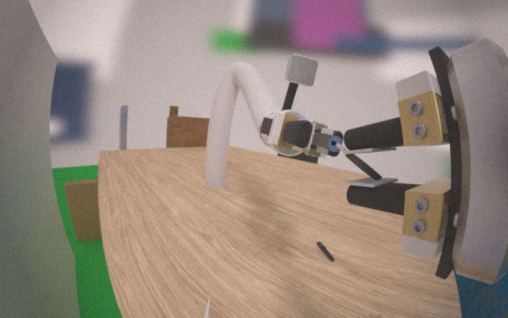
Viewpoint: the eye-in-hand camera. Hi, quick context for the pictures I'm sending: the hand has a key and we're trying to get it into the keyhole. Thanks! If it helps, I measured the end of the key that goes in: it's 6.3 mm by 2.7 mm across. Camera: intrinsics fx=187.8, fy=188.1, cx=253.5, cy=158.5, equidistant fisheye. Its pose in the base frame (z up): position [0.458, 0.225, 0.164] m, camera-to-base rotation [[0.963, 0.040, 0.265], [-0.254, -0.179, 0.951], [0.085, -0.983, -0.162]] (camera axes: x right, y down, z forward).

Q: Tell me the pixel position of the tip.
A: [337, 144]
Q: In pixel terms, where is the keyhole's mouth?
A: [334, 143]
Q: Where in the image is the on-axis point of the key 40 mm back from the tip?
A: [371, 172]
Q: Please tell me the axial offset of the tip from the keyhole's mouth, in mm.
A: 8.9 mm
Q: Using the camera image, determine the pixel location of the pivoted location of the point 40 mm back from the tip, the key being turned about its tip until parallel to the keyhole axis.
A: [378, 154]
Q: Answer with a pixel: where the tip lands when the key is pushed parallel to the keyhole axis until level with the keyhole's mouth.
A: [330, 142]
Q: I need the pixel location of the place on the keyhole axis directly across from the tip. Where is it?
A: [341, 145]
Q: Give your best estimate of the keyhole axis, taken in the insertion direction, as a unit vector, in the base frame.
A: [0.07, 1.00, 0.03]
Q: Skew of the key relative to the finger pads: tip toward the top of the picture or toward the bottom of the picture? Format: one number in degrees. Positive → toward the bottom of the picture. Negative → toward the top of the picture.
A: -28
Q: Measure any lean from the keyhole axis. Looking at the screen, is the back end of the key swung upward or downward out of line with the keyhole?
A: downward
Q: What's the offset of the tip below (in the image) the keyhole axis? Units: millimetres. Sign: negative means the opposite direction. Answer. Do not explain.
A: -0.1
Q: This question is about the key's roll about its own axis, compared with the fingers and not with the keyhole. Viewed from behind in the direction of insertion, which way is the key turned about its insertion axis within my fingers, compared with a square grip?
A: Clockwise
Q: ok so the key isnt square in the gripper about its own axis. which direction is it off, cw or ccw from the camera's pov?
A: cw
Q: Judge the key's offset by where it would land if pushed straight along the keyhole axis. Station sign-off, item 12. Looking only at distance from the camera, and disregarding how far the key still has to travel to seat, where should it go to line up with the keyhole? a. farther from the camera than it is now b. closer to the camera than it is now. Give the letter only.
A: a
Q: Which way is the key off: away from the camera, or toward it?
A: toward
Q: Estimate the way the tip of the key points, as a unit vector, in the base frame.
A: [0.10, 0.95, 0.28]
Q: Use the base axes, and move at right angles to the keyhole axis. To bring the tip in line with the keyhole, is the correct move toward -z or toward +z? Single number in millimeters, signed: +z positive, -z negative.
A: -0.5
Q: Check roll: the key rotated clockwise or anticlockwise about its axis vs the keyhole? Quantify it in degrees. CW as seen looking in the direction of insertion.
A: Unclear from this view: somewhere between 28° clockwise and 8° anticlockwise. A closer look or another angle would help.
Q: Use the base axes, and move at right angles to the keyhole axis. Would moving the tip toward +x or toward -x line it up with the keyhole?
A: +x
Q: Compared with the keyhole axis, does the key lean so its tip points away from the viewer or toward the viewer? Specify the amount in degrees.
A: Away, 1°
